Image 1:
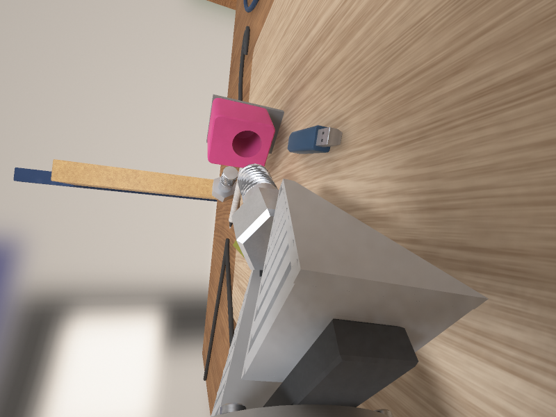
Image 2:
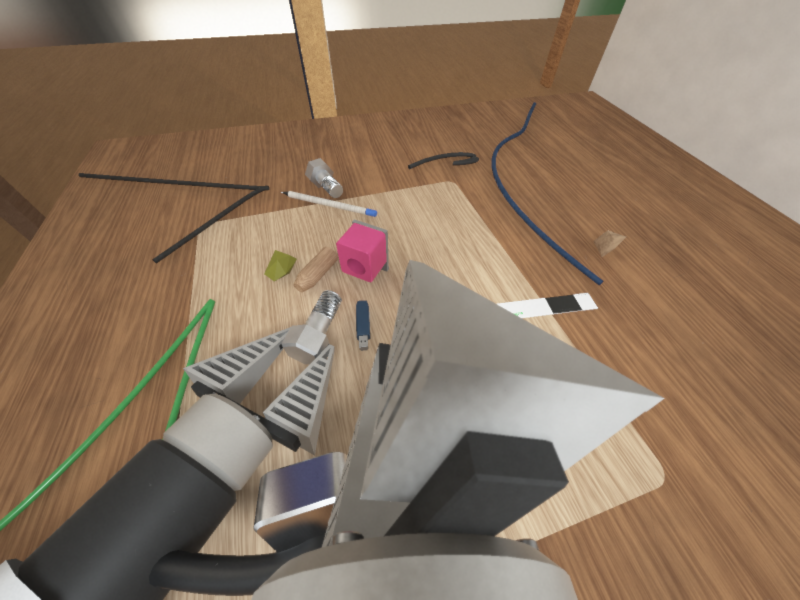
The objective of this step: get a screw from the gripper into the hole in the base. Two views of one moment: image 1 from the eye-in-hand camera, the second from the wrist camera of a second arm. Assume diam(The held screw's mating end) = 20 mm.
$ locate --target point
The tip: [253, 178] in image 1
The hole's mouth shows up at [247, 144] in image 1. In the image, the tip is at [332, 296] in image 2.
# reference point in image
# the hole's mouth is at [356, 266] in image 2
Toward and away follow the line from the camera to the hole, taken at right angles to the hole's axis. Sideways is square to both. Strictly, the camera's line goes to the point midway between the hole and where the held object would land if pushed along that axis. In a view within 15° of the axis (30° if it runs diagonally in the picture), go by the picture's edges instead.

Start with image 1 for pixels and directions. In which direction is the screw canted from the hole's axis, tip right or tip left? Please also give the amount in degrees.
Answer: Left, 4 degrees
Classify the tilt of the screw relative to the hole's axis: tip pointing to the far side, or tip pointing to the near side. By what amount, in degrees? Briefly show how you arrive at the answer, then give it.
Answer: If it were straight, the screw would be seen about 35° from end-on
It's seen about 28° from end-on
Its back end leans 35 - 28 = 7° to the near side, so its tip points to the far side
Answer: Far side, 7 degrees
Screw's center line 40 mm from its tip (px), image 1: [268, 214]
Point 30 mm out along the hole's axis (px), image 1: [252, 167]
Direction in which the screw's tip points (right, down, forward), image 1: [-0.25, -0.52, 0.82]
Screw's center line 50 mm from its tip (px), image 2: [307, 342]
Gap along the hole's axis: 42.9 mm
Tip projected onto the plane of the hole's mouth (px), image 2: [356, 266]
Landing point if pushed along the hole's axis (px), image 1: [245, 144]
